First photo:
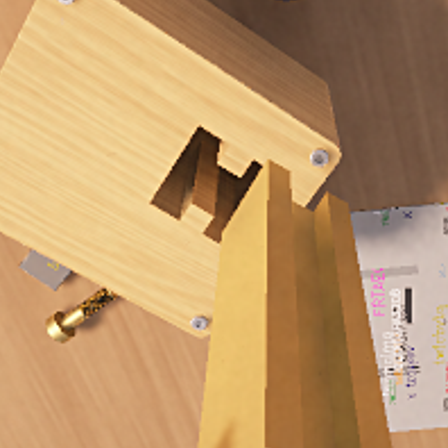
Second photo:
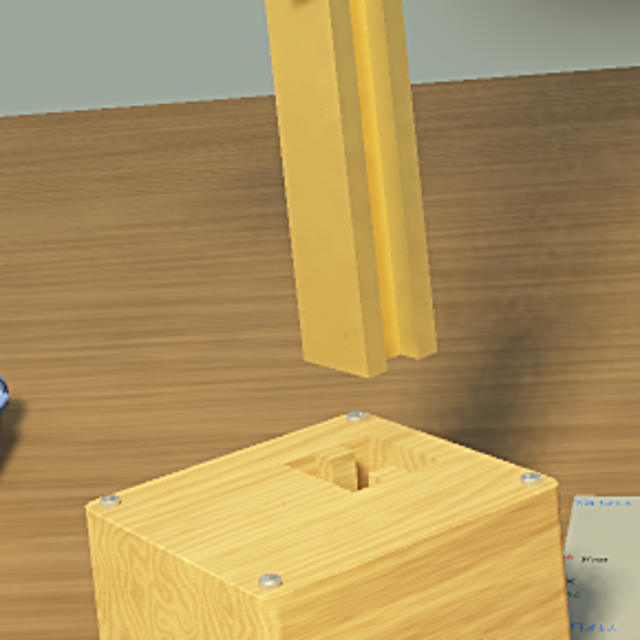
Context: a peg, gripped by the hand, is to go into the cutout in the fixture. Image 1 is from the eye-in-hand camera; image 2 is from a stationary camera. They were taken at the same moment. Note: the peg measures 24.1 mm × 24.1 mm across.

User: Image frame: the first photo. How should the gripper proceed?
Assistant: Turn the peg 3 deg clockwise, as seen from its tail end. Shift the peg 18.9 mm left and 2.2 mm to the far side. Then slide it straight in.
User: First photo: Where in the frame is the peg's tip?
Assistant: [284, 218]
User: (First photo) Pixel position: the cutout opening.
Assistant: [215, 190]
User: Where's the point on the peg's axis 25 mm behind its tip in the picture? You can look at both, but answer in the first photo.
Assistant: [285, 264]
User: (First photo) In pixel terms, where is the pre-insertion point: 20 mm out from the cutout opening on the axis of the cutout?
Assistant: [211, 221]
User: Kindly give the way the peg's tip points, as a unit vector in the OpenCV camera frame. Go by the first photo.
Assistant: [-0.01, -0.53, 0.85]
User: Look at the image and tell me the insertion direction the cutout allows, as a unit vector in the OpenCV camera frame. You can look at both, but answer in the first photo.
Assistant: [-0.02, -0.54, 0.84]
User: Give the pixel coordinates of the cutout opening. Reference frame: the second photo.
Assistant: [361, 462]
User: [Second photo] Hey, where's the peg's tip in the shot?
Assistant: [370, 356]
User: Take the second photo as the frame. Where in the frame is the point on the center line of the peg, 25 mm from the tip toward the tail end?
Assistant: [360, 261]
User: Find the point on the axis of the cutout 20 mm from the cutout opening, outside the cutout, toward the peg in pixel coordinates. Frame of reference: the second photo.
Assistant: [353, 383]
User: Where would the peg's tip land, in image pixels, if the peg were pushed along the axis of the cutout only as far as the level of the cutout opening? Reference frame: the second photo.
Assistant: [377, 434]
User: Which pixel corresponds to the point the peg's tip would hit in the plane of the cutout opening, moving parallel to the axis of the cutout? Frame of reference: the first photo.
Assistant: [283, 186]
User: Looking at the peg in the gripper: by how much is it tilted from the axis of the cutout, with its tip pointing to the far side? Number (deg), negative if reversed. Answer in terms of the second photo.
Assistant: 0
